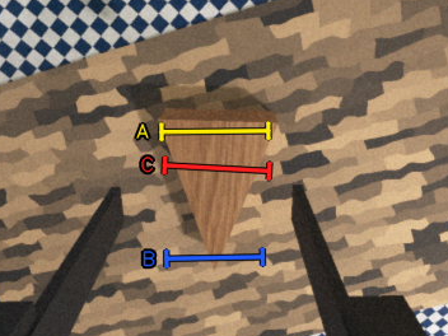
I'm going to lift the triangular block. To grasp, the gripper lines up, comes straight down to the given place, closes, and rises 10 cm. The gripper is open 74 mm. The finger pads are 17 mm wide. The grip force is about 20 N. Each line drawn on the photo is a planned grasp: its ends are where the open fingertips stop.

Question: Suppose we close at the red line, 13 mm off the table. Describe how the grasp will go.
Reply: It's held firmly, and lifts cleanly.
